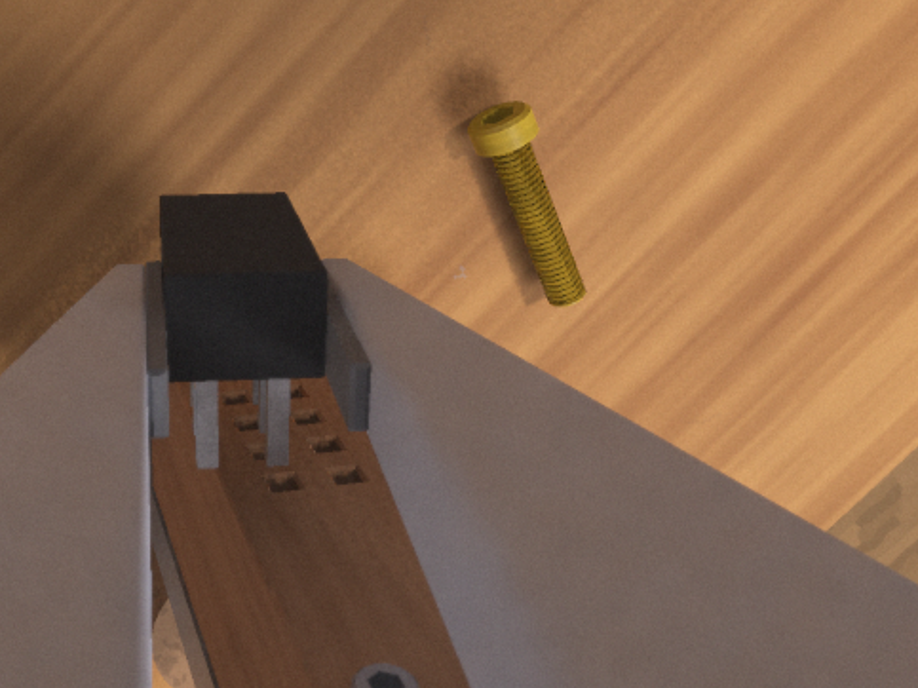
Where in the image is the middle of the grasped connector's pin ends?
[233, 414]
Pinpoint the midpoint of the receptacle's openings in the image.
[286, 433]
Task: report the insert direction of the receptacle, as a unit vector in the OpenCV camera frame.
[0.01, 0.95, 0.33]
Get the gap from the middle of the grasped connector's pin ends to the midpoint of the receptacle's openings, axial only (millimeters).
5.1 mm
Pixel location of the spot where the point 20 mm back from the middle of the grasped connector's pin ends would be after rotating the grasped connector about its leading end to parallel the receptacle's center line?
[233, 263]
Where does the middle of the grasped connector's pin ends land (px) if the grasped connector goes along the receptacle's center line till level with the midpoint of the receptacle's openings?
[233, 451]
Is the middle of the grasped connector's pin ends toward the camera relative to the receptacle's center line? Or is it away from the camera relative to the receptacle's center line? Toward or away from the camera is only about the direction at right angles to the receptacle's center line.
Toward
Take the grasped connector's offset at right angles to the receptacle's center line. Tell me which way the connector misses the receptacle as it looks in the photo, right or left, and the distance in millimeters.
Left, 6.9 millimeters
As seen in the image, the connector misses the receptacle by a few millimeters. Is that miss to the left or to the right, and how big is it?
To the left, 6.9 mm
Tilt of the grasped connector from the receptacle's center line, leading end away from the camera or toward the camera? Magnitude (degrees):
0 degrees
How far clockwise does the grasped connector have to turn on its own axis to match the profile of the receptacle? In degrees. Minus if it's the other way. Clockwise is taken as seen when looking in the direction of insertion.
-9
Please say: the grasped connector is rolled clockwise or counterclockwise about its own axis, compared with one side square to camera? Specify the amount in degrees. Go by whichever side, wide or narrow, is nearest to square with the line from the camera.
Counterclockwise, 5 degrees
